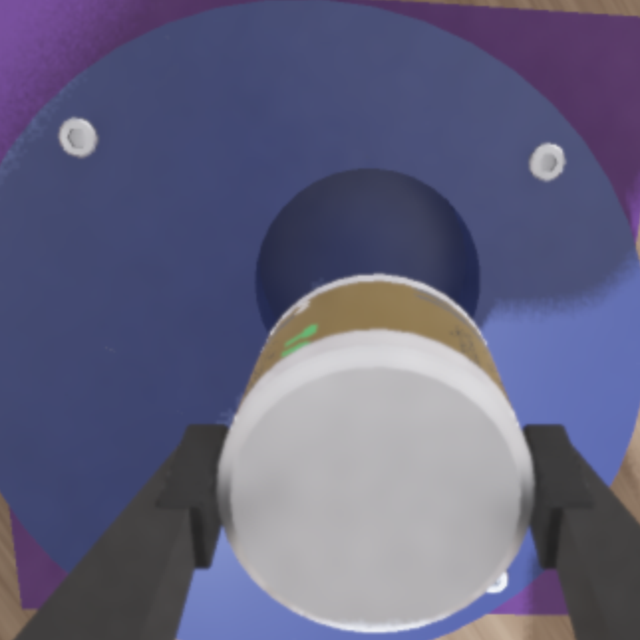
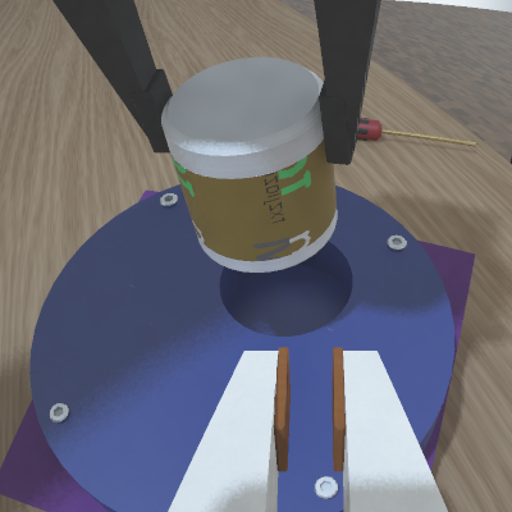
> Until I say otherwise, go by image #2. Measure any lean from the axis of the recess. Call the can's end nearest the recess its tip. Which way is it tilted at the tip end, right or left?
right
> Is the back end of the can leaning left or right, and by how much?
Left, 3°
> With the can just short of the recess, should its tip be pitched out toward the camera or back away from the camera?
Back away from the camera
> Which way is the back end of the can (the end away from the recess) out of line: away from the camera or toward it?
Away from the camera
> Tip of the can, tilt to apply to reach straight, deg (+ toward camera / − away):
-2°
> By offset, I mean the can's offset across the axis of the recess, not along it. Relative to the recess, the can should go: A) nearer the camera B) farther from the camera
B
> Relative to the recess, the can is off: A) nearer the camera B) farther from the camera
A
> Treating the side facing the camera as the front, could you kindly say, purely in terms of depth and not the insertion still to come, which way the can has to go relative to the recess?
Toward the back
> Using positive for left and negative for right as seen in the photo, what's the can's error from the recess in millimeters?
+3.9 mm
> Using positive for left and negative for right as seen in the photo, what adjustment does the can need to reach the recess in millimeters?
-3.9 mm
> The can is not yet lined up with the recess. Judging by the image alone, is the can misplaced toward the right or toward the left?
Toward the left
